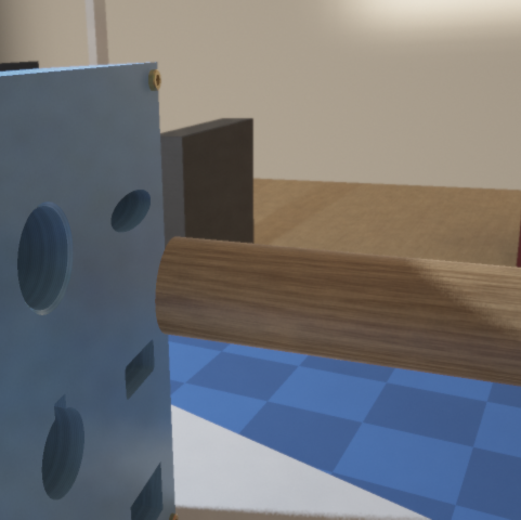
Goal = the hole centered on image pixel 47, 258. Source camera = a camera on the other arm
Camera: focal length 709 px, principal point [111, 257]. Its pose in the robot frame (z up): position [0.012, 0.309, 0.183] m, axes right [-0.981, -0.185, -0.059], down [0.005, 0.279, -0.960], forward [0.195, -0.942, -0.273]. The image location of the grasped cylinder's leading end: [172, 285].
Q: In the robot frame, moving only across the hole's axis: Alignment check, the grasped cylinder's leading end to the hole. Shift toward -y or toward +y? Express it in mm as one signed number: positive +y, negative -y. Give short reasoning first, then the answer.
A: Move toward the bottom of the picture ≈ -4.4 mm, along [0.07, 0.31, -0.95]
Move further from the camera ≈ -20.4 mm, along [-0.22, -0.92, -0.32]
y: -4.4 × 0.31 + -20.4 × -0.92 = 17.4 mm
Answer: 17.4
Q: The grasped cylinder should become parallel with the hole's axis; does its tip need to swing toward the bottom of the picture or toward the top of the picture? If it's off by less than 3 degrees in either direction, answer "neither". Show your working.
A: Tip at [172, 285]
50 mm back along its center line: [384, 310]
If it were straight, that would be at [384, 302]
The difference has a component of 8.7 px toward the bottom of the picture
At about 4.48 px/mm, that's 8.7 / 4.48 = 1.9 mm
Its rear end leans asin(1.9 / 50) = 2° that way, so its tip points toward the top of the picture
Answer: neither
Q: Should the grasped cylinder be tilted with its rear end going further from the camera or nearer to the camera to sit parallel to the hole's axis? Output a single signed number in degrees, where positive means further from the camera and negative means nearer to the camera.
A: -1
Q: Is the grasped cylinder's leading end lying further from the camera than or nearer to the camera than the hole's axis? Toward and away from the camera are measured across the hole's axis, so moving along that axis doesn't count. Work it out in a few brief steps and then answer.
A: Tip at [172, 285], hole at [47, 258]
Gap along the axis ≈ 24.9 mm
Pushed straight in, it lands at [83, 278]
Its miss has a component of 37.3 px further from the camera
Scale that way ≈ 1.83 px/mm
Offset = 37.3 / 1.83 = 20.4 mm
Answer: Further
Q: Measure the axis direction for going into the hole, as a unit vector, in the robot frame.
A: [0.97, -0.23, 0.00]
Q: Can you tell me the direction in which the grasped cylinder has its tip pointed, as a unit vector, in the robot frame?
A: [0.97, -0.23, 0.04]
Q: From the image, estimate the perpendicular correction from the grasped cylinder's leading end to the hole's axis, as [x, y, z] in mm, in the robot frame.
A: [4.1, 17.5, 10.7]
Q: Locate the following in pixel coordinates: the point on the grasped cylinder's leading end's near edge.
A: [156, 284]
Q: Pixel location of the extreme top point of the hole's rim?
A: [51, 206]
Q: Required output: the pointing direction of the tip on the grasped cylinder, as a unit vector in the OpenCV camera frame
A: [-0.92, -0.10, 0.39]
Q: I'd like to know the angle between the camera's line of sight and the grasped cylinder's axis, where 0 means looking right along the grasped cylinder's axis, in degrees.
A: 72 degrees
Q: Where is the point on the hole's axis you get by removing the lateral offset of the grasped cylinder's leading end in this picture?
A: [144, 264]
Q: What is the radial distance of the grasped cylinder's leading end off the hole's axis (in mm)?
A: 20.9 mm
